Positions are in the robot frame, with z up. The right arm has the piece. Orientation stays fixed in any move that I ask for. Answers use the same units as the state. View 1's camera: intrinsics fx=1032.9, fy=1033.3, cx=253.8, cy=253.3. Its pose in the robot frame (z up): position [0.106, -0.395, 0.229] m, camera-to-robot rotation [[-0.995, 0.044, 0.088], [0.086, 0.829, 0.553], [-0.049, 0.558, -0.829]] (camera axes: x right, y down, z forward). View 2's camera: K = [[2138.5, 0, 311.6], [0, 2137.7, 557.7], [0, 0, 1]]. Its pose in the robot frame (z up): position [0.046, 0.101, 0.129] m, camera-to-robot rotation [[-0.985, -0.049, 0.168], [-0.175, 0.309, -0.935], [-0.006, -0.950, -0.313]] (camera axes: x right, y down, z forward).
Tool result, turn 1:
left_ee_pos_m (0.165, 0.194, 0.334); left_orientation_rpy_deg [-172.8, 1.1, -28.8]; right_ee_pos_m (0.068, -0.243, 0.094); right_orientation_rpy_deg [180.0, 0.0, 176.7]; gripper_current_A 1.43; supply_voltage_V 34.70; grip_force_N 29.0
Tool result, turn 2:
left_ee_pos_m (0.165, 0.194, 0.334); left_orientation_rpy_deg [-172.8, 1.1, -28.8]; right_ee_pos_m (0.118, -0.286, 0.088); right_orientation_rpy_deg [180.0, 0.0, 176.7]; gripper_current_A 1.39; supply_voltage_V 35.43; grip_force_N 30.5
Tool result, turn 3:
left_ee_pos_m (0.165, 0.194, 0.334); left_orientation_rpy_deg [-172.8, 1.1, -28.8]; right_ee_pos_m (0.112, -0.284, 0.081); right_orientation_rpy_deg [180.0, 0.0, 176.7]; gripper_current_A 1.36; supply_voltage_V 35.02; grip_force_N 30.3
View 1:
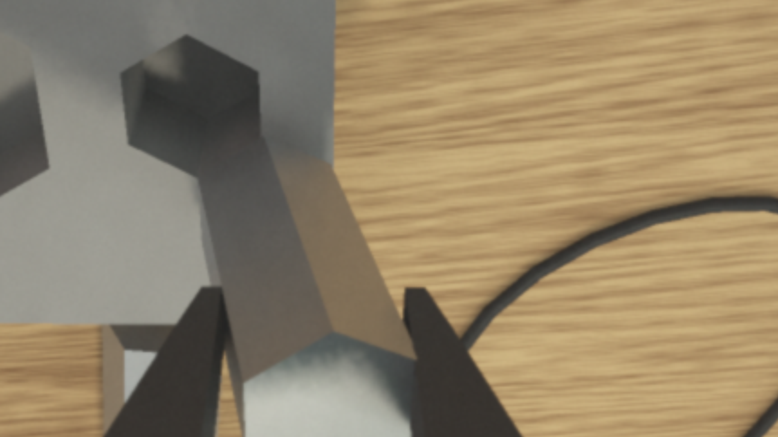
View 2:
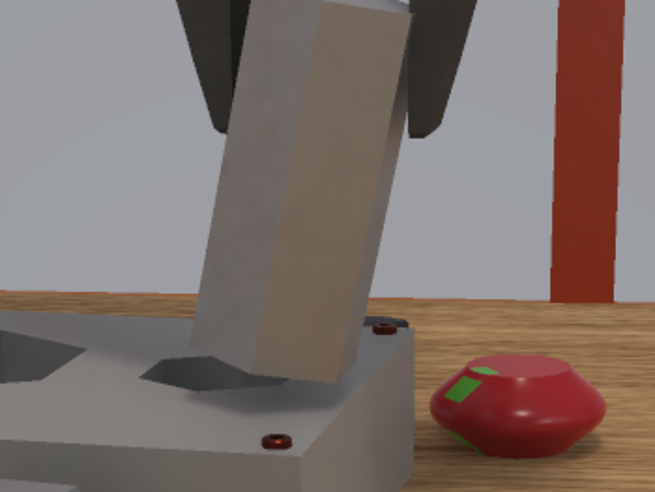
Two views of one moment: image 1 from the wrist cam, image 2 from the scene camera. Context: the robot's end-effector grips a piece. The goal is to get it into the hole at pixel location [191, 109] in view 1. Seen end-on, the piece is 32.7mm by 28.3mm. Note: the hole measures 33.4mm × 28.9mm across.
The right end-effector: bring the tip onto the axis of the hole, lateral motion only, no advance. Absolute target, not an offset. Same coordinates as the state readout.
(0.126, -0.303, 0.081)
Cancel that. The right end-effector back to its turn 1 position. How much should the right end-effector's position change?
(-0.044, 0.041, 0.013)
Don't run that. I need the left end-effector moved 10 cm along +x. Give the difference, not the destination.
(0.100, 0.000, 0.000)
